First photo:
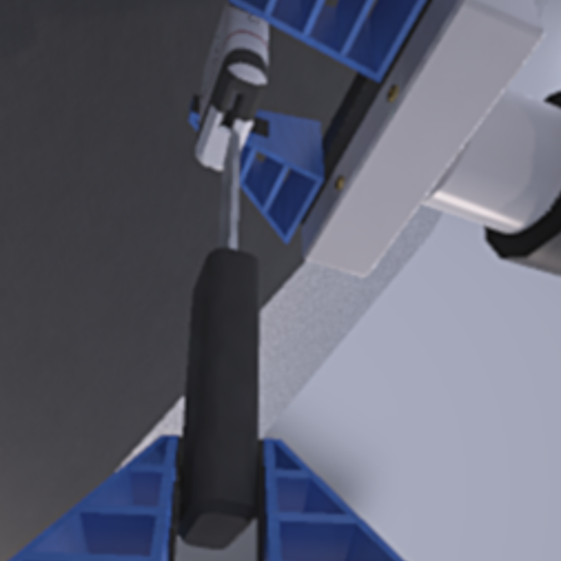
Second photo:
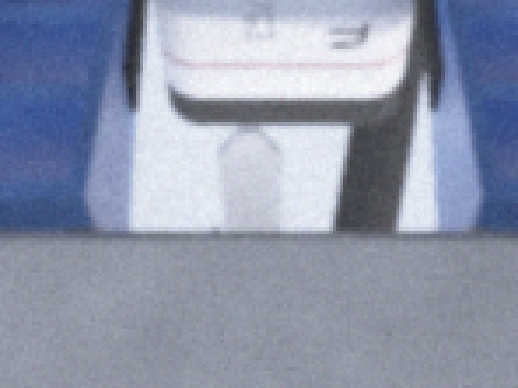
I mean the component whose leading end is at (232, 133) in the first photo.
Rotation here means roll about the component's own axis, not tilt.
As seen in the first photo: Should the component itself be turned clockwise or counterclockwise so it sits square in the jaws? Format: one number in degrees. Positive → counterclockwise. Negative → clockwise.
17

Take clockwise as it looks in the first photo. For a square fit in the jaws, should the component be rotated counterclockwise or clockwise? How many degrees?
17° counterclockwise
